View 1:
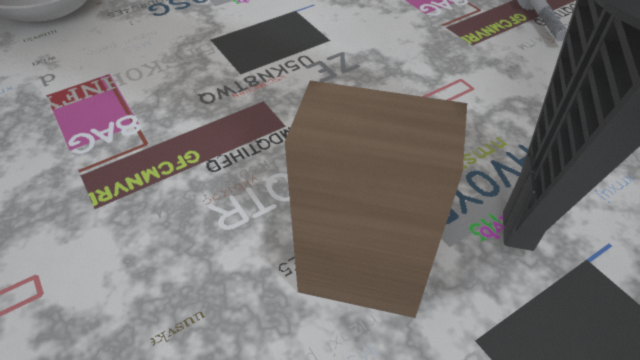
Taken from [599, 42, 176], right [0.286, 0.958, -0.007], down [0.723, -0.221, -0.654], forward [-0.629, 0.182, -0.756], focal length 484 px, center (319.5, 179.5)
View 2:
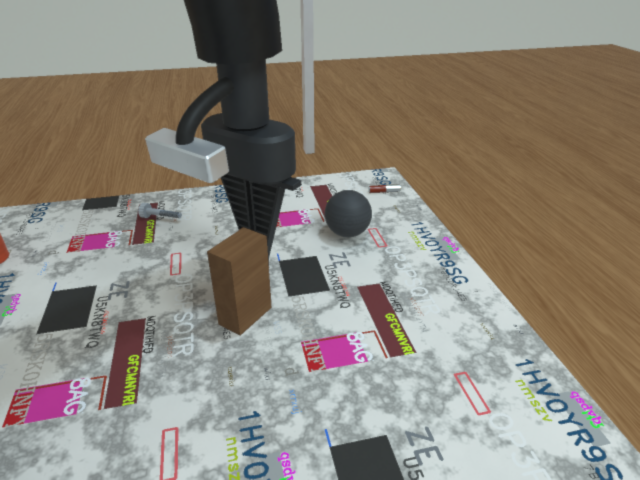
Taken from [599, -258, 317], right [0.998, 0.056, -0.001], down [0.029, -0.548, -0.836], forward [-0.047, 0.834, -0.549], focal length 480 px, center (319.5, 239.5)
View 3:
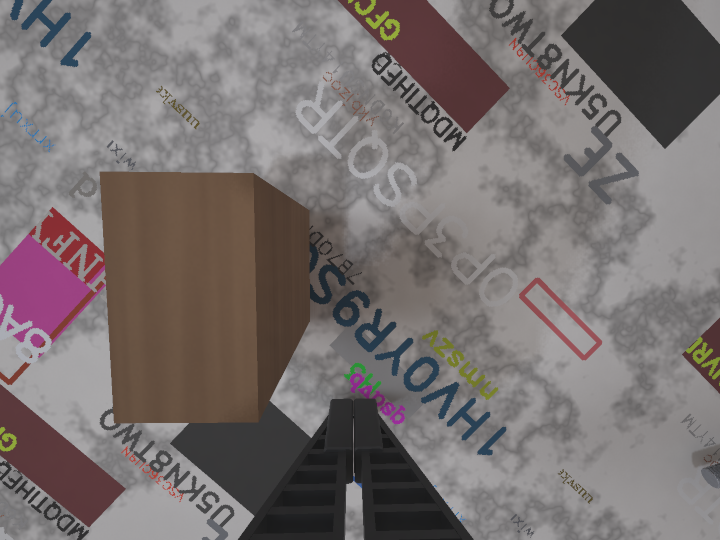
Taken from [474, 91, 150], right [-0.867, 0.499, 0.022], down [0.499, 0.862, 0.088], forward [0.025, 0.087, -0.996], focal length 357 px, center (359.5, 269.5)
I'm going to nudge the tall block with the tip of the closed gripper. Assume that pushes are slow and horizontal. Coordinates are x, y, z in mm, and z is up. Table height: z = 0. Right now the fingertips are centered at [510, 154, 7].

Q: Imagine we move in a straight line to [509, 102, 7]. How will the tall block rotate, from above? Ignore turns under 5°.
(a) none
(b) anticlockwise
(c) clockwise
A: a

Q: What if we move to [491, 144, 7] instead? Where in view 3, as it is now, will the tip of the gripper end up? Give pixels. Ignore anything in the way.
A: [380, 370]

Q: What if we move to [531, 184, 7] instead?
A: [346, 495]

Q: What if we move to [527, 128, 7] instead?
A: [286, 380]
